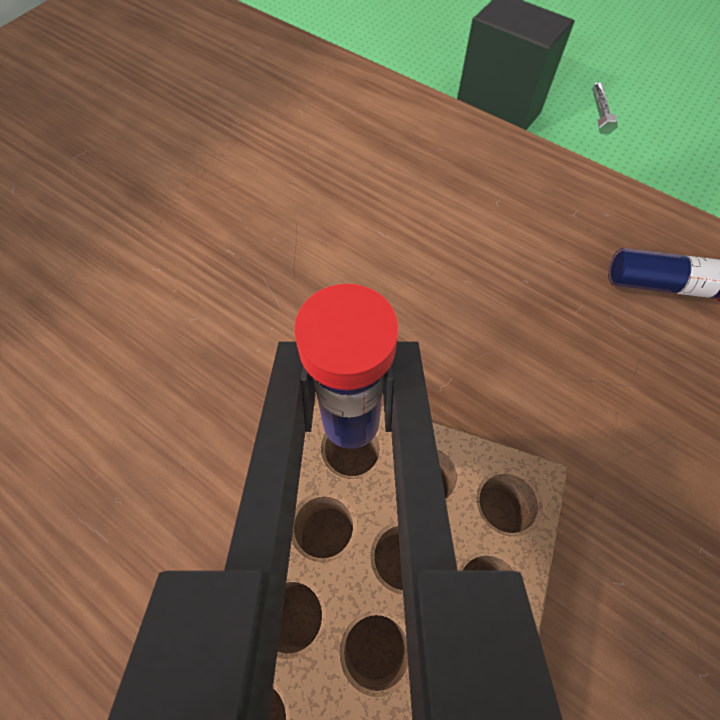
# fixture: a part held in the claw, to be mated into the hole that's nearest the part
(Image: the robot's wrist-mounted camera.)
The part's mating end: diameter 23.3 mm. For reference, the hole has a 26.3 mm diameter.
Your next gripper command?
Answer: It's lined up and straight, so push it straight in.
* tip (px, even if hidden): (351, 421)
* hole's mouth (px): (352, 447)
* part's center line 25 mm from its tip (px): (350, 399)
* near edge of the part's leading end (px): (352, 446)
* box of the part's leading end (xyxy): [325, 398, 376, 446]
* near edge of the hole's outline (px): (353, 475)
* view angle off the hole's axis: 16°
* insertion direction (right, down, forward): [0.00, 0.44, 0.90]
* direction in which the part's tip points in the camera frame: [0.00, 0.44, 0.90]
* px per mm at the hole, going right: 2.1
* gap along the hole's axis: 34.2 mm
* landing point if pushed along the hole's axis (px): (352, 445)
